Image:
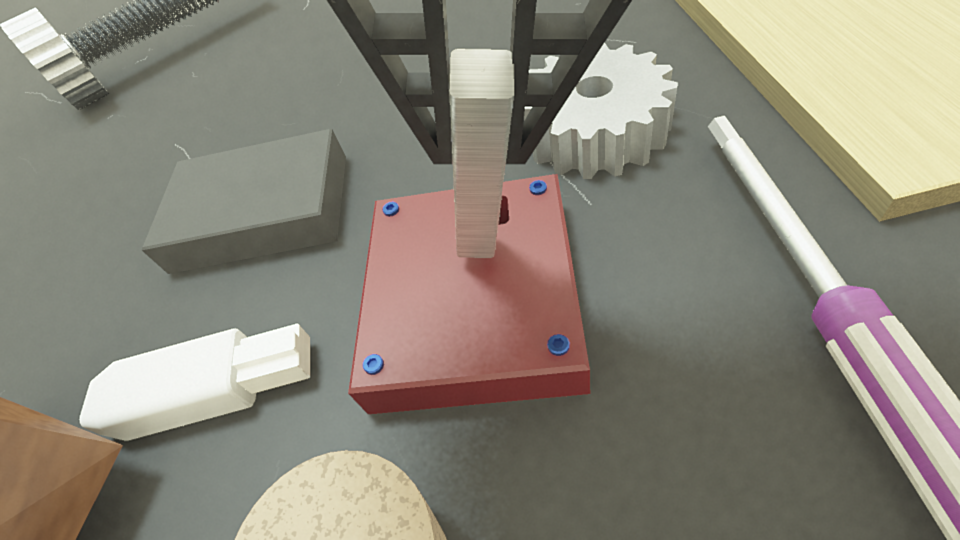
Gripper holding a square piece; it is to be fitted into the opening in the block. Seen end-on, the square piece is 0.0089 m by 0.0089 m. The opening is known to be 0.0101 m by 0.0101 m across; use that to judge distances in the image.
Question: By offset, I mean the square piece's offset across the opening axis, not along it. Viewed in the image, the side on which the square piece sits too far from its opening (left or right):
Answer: Left
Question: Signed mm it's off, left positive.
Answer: 5.0 mm
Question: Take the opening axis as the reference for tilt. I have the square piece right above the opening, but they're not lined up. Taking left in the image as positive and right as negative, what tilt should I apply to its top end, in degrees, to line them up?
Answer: 8.6°
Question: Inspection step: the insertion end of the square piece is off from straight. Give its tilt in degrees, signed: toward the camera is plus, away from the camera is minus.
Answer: -15.7°
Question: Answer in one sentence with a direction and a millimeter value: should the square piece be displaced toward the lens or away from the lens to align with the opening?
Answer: It should be displaced 12.4 mm away from the lens.
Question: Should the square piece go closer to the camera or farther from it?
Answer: Farther
